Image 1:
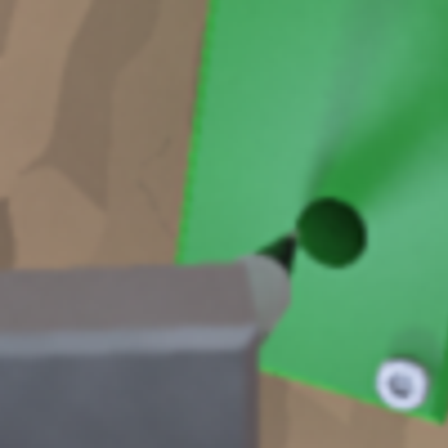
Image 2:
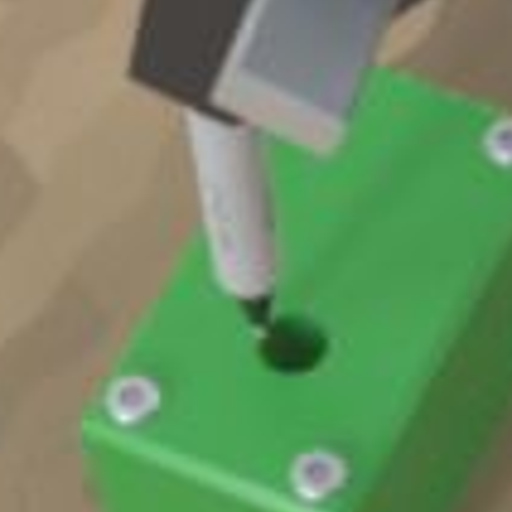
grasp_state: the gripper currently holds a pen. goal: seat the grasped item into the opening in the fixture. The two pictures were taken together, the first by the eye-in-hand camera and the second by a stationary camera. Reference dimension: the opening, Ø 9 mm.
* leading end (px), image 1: (297, 230)
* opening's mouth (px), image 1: (331, 233)
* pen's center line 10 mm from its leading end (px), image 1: (274, 263)
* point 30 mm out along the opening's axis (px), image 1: (246, 332)
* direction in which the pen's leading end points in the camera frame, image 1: [0.36, -0.48, 0.80]
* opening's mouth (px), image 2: (292, 343)
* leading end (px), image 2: (260, 336)
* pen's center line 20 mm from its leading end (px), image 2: (247, 255)
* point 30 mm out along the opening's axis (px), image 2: (264, 212)
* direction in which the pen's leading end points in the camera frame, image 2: [-0.03, 0.41, 0.91]
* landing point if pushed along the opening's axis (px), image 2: (261, 337)
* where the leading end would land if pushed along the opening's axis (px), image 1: (298, 229)
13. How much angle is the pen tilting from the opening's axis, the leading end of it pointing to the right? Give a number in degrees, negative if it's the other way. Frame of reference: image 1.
-3
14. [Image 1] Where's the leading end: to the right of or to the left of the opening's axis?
left
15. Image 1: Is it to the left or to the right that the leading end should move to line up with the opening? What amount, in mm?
4.2 mm right
